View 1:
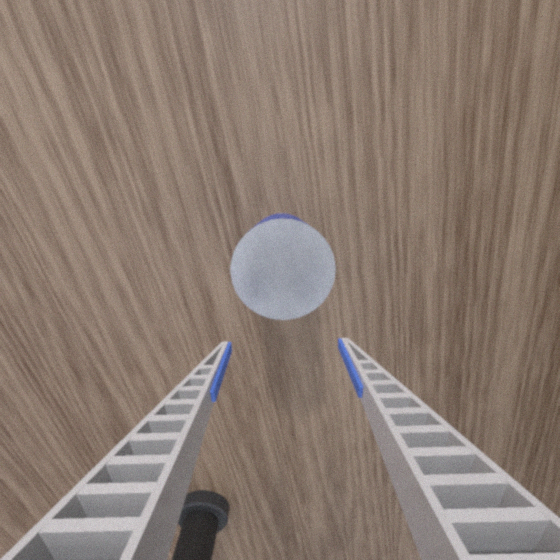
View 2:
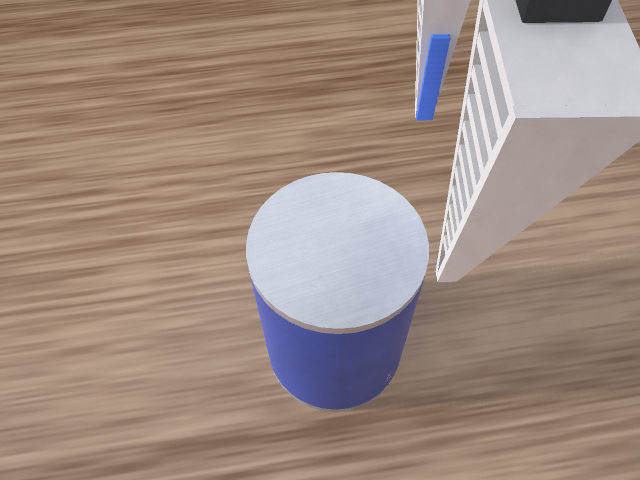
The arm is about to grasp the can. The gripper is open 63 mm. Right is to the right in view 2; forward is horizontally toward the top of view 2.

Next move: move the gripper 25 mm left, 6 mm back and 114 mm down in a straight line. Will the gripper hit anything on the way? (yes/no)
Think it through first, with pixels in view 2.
Path of the gripper's tip: (433, 187) to (351, 333)
Height above the table: 148 mm to 33 mm
After 39 mm, a finger hits the can at (386, 185).
Answer: yes
